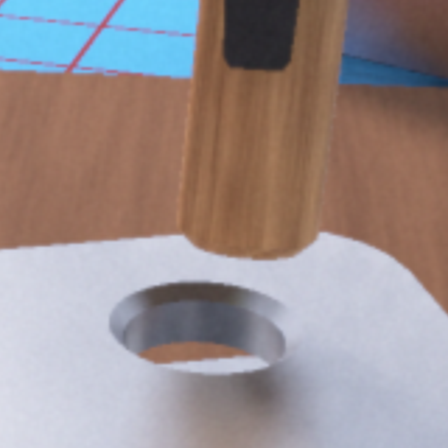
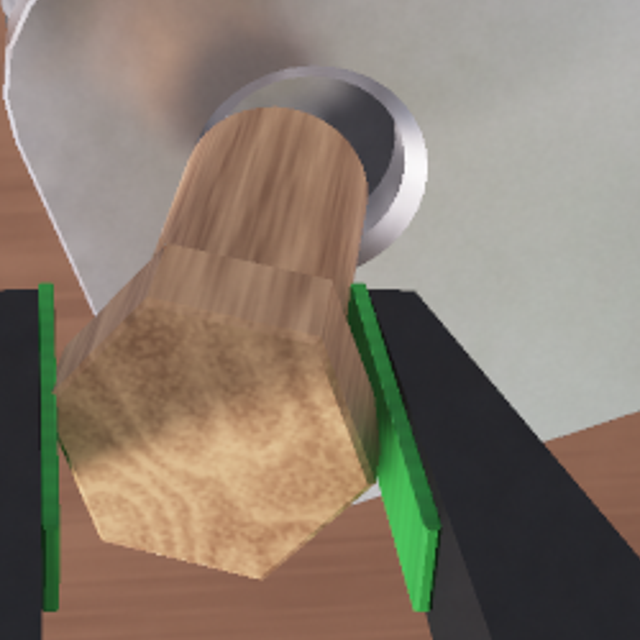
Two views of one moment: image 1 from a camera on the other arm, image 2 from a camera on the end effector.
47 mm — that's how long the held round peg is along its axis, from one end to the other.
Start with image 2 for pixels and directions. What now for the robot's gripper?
Tilt the held round peg's tail end 12.1° right and 4.7° away from the camera, pivoting on its leading end. Shift the held round peg 0.3 cm right and 0.5 cm away from the camera. Then push it straight in.
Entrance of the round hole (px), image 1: (205, 325)
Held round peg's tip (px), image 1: (244, 246)
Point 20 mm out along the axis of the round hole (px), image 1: (217, 176)
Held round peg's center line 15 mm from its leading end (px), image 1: (258, 124)
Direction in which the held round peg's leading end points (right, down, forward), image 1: [-0.05, 0.95, 0.32]
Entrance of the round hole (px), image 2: (307, 176)
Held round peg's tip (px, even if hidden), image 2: (277, 182)
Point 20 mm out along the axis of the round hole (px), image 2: (335, 272)
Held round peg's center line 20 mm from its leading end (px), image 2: (250, 280)
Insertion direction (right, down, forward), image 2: [0.00, -0.47, 0.88]
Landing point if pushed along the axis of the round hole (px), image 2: (266, 142)
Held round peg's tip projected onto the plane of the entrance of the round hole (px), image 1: (238, 312)
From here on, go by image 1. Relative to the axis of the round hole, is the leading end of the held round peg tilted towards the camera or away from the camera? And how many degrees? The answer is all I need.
12.9° towards
